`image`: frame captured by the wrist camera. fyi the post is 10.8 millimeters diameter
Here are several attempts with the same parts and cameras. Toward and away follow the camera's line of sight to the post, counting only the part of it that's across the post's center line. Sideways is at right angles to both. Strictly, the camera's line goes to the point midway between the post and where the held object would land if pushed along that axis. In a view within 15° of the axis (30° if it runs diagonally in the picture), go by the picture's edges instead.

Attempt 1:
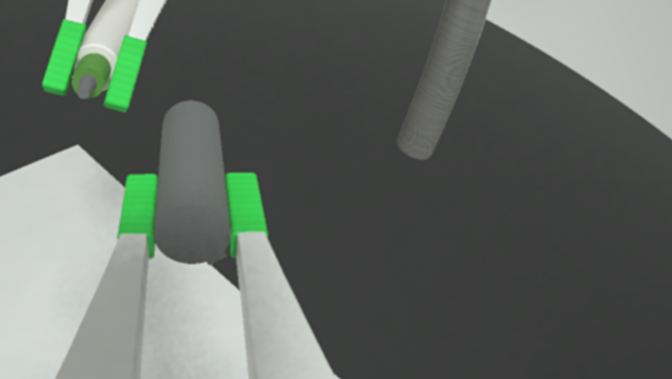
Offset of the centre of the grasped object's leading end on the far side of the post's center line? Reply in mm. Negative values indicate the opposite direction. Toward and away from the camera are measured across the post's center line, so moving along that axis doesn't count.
3

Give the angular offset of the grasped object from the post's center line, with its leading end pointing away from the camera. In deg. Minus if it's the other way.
0.0

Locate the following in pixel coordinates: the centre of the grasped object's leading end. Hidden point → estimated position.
(190, 125)

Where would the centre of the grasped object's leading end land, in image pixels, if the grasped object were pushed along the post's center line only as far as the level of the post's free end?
(190, 123)

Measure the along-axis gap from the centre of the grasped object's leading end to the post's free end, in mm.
1

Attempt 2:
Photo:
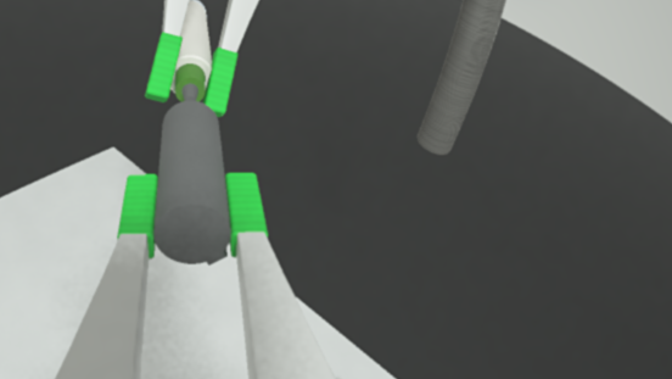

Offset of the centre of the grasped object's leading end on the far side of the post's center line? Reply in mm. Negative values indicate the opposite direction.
0

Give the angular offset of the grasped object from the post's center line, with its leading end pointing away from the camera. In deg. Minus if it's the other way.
0.0

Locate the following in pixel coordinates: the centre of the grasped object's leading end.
(190, 125)

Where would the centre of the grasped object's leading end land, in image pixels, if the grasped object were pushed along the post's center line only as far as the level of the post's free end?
(190, 101)

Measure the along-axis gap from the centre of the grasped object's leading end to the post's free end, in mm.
17

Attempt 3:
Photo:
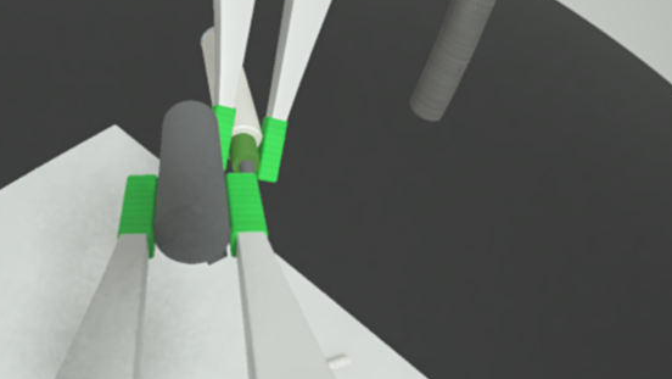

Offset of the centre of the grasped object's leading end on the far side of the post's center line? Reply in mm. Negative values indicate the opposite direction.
-31

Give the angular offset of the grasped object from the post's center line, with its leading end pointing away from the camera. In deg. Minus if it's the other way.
7.9

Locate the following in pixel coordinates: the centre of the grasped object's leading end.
(190, 125)

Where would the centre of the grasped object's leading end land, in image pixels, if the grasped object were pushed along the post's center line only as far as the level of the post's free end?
(189, 110)

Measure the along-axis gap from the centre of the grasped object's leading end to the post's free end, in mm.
8

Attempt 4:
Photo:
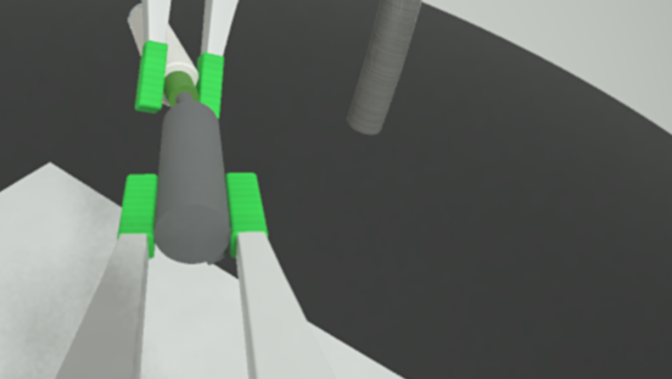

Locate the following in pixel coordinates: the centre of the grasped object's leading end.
(190, 125)

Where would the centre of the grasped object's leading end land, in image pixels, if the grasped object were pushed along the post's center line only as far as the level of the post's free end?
(183, 110)

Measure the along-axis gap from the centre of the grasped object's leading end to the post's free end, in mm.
10
